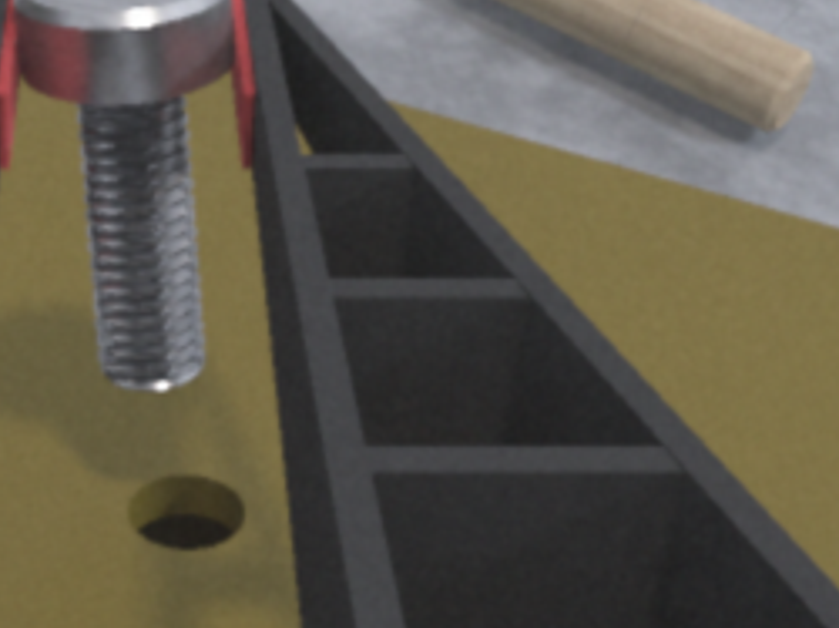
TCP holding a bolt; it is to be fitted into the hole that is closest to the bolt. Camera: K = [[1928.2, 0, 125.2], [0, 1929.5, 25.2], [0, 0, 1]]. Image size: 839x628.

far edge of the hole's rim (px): (186, 474)
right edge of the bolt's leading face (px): (204, 363)
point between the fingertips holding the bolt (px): (125, 25)
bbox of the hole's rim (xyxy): [127, 474, 245, 550]

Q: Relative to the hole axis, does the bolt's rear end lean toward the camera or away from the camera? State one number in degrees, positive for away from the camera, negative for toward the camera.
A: 3

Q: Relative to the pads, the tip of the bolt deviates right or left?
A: right
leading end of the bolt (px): (152, 366)
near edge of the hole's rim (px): (186, 550)
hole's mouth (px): (186, 511)
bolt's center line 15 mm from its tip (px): (138, 184)
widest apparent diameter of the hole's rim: 118 px
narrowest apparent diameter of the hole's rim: 75 px

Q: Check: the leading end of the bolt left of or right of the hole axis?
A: left

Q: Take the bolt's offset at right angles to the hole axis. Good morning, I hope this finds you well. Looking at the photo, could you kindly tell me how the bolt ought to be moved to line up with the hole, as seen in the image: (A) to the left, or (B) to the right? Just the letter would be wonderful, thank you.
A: B

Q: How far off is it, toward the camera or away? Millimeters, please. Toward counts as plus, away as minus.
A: -3 mm
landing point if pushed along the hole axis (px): (152, 486)
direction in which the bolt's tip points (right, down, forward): [0.08, 0.93, 0.35]
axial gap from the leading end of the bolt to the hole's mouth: 11 mm
